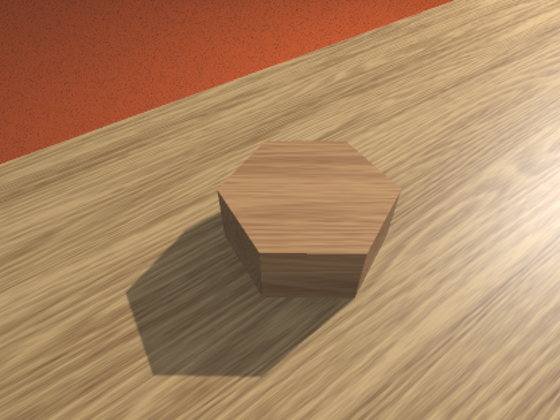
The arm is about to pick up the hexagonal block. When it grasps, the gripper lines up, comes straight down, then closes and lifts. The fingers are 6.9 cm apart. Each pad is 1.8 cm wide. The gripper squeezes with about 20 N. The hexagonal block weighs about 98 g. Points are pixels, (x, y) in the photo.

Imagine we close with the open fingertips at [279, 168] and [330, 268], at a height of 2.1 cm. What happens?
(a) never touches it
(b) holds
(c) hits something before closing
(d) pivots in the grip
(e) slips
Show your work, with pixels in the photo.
Way in: a finger hits the hexagonal block at [295, 146].
Answer: c
